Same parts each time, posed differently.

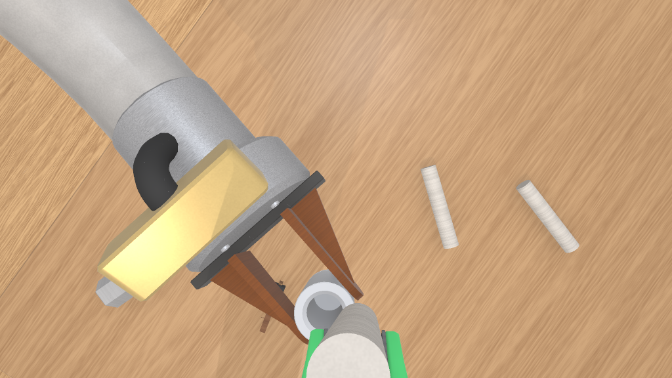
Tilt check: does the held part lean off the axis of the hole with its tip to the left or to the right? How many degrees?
3° right
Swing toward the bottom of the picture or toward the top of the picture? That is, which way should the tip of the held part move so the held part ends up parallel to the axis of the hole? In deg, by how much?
8° up
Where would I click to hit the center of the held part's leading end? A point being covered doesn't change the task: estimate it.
(357, 324)
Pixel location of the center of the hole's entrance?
(324, 313)

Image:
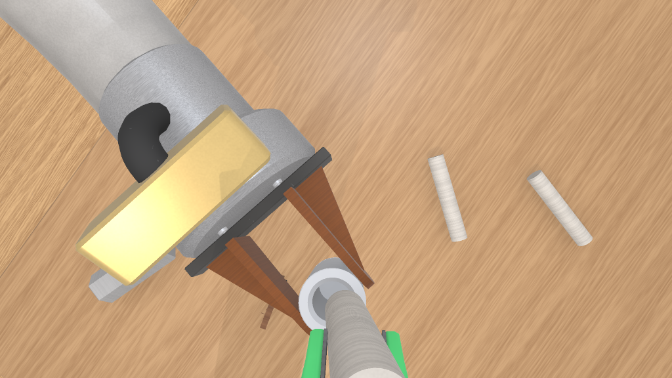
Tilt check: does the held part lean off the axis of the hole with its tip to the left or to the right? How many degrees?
4° left
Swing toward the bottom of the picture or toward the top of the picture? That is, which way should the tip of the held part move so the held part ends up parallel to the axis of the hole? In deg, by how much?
0°
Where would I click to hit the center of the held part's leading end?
(345, 310)
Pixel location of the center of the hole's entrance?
(332, 302)

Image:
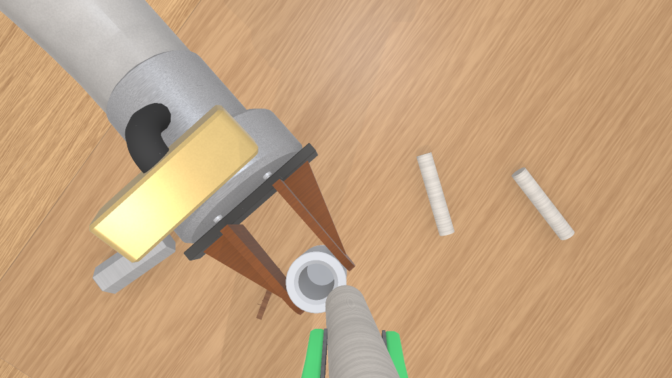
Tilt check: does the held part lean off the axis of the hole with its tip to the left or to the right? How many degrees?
4° left
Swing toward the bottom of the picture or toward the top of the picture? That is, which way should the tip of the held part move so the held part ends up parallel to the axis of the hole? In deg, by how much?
3° down
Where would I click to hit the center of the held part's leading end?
(345, 305)
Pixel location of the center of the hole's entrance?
(316, 282)
